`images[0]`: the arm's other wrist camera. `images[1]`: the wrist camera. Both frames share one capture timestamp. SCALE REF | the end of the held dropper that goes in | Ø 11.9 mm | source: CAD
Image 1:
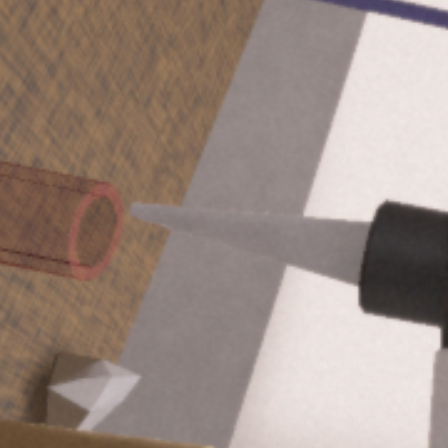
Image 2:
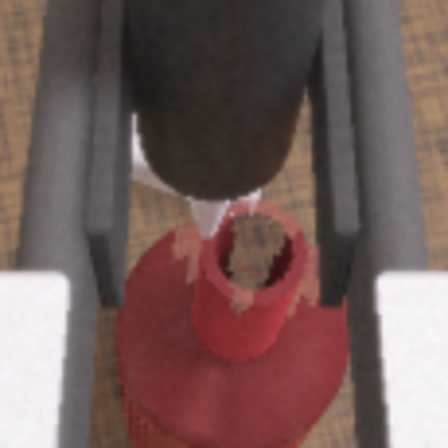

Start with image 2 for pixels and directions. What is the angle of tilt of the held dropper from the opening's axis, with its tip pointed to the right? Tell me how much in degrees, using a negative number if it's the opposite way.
+1

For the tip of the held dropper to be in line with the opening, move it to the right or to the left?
Right

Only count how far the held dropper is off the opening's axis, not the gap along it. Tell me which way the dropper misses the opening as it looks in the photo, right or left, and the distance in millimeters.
Left, 8.2 millimeters
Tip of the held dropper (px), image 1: (133, 209)
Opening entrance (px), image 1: (97, 231)
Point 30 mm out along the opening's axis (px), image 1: (263, 265)
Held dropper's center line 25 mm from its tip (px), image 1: (277, 237)
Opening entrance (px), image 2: (254, 250)
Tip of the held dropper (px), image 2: (206, 231)
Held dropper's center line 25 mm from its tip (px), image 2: (211, 175)
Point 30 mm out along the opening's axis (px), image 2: (270, 188)
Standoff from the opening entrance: 8.2 mm
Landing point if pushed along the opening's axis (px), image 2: (204, 246)
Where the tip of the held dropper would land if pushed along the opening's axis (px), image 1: (85, 199)
